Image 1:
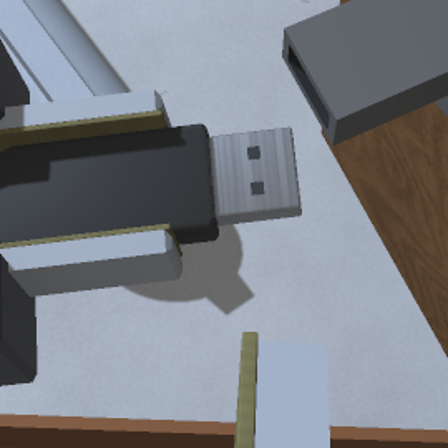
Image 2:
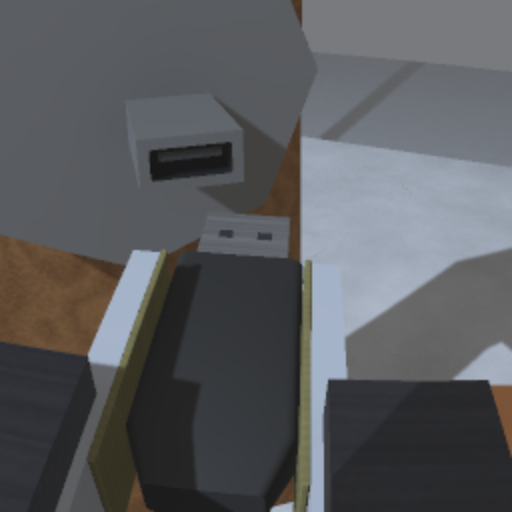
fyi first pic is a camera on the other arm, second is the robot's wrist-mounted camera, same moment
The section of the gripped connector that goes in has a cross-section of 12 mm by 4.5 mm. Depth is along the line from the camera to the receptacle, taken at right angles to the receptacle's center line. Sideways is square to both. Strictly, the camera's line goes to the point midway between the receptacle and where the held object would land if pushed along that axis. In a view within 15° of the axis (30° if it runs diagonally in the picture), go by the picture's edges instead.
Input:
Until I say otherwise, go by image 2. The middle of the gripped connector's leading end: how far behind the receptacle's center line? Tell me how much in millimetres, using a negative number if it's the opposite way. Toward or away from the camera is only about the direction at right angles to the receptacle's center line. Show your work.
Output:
Image 2: leading end at (249, 226), receptacle at (191, 161)
Image 1: leading end at (297, 171), receptacle at (308, 87)
Let g be the gap along the axis, d the offset away from image 2's camera, and s the offset to the right in image 2
s ≈ 2.5 mm
In image 2 it looks 12.3 mm out along the axis: 0.36 g + 0.93 d - 0.04 s = 12.3
In image 1 it looks 6.1 mm out along the axis: 0.97 g + 0.17 d - 0.19 s = 6.1
Solving: g = 4.8 mm, d = 11.5 mm
Answer: 11.5
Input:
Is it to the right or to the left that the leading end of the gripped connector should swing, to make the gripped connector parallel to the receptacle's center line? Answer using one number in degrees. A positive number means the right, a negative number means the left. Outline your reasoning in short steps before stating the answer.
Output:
Leading end at (249, 226)
30 mm back along its center line: (223, 376)
If it were straight, that would be at (325, 345)
The difference has a component of 103.7 px to the left
At about 9.5 px/mm, that's 103.7 / 9.5 = 10.9 mm
Its tail end leans asin(10.9 / 30) = 21° that way, so its leading end points to the right
Answer: -21
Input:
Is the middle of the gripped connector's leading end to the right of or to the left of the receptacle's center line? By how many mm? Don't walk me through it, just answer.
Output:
right, 2.5 mm
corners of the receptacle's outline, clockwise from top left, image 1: (289, 43), (329, 115), (327, 131), (287, 60)
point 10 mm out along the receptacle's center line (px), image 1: (243, 115)
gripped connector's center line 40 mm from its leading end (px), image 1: (16, 204)
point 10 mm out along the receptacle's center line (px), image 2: (204, 186)
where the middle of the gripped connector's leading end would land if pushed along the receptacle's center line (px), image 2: (240, 213)
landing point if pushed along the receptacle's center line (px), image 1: (327, 157)
